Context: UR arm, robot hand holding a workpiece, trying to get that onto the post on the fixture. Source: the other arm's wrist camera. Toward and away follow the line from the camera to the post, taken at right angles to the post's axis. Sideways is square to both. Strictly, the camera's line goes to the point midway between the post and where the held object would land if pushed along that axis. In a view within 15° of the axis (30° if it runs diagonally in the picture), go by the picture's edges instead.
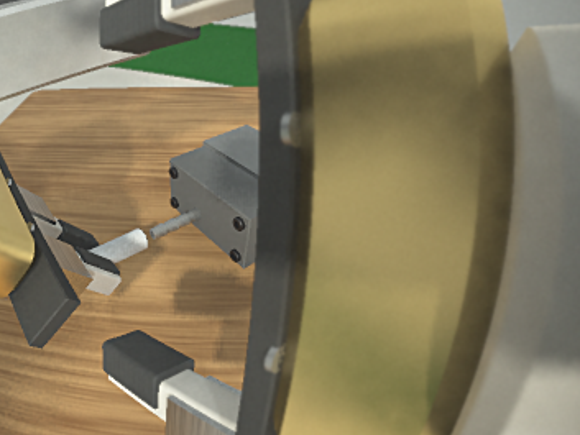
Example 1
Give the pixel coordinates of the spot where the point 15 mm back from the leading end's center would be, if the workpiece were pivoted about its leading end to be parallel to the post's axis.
(115, 250)

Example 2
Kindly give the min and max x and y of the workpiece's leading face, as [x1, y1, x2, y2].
[136, 228, 148, 248]

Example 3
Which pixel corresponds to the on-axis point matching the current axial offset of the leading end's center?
(147, 236)

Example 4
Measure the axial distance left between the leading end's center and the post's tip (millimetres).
3

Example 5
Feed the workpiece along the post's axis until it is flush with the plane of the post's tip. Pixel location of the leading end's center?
(147, 236)

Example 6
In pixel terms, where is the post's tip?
(152, 234)

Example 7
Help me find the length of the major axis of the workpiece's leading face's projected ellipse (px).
22

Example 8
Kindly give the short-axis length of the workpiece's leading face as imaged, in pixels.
8

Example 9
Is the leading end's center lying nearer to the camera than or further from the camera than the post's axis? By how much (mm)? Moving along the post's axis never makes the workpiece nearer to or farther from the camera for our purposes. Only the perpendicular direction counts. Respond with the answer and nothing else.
7 mm further

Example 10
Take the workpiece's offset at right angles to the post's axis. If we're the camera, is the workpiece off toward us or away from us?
away from us

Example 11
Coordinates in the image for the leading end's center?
(142, 238)

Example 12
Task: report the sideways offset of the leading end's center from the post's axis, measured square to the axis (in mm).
7
